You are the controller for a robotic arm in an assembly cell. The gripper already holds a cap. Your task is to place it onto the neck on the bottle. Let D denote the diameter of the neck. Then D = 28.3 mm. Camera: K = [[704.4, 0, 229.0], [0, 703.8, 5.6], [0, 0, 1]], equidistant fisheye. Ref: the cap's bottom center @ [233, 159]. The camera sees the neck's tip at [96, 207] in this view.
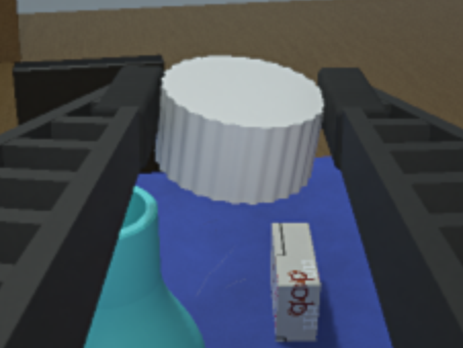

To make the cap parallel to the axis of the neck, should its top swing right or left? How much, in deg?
Left, 7°
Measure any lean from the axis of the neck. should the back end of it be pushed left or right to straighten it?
left
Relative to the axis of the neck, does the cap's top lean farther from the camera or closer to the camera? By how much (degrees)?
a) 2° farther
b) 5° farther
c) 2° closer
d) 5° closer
d
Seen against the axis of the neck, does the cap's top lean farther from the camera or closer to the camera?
Closer
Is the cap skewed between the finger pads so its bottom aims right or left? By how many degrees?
Left, 7°
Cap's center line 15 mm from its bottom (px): [242, 99]
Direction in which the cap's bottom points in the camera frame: [-0.13, 0.94, 0.31]
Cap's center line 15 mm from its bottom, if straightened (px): [233, 96]
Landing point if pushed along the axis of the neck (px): [233, 208]
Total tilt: 9°
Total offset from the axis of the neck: 31 mm
